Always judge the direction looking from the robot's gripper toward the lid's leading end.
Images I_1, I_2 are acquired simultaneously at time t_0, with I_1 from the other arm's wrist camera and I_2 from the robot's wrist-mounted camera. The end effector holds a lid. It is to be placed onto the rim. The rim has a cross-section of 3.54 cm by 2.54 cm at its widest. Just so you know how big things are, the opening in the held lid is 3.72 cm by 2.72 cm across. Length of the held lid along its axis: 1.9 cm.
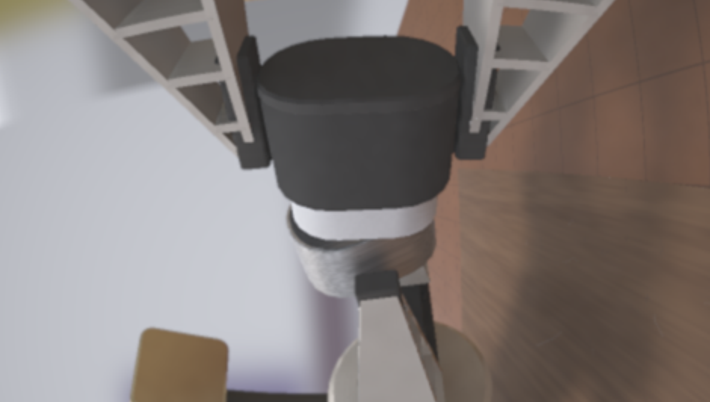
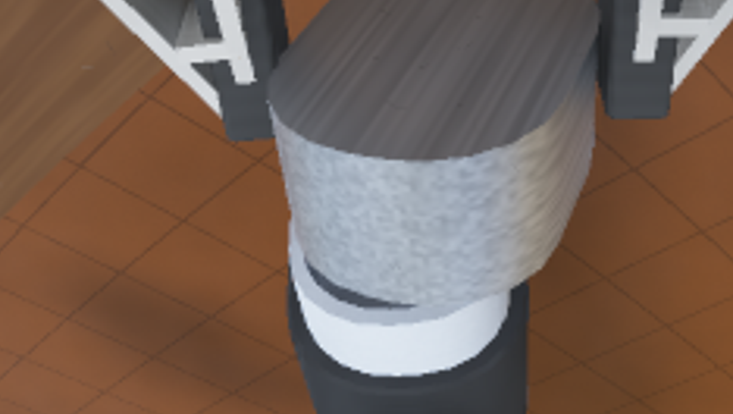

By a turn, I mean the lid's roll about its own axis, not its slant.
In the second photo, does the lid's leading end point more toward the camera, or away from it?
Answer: Away
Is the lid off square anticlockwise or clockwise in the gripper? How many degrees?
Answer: 22 degrees clockwise
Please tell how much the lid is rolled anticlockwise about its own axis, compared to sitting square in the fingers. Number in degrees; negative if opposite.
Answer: -22
